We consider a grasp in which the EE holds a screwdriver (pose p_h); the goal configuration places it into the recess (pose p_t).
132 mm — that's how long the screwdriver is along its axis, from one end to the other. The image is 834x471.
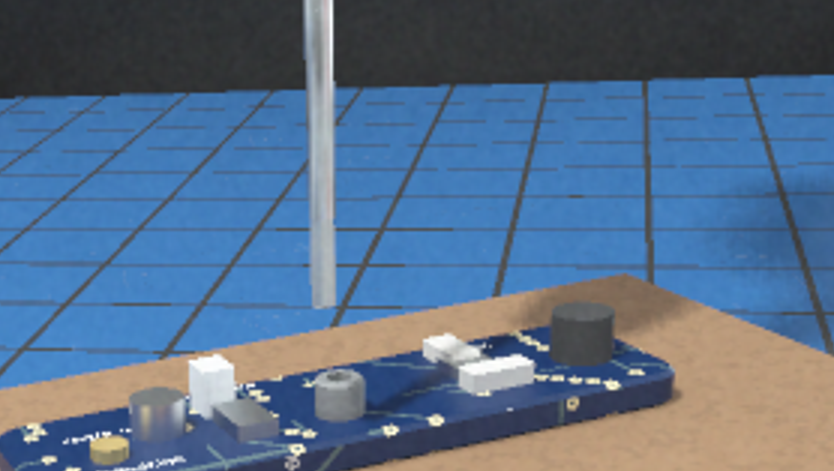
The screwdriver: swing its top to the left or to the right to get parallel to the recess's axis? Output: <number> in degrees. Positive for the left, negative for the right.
0
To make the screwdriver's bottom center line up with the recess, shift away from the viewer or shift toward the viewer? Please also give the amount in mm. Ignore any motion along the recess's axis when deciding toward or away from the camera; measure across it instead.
away, 8.2 mm
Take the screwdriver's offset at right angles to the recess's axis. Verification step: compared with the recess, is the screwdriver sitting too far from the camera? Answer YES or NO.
NO
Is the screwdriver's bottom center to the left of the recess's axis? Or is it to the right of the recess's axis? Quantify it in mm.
left, 1.6 mm
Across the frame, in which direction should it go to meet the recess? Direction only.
right
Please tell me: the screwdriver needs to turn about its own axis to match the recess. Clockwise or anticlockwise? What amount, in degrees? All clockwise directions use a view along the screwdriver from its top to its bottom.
Can't tell exactly from this view: somewhere between 25° clockwise and 27° anticlockwise. I'd look again from closer, or from another side.
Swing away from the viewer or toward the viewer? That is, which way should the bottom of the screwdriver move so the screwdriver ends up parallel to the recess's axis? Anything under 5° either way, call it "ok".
away
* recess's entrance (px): [339, 376]
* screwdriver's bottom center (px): [323, 306]
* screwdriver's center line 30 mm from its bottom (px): [318, 30]
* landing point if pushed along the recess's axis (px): [325, 401]
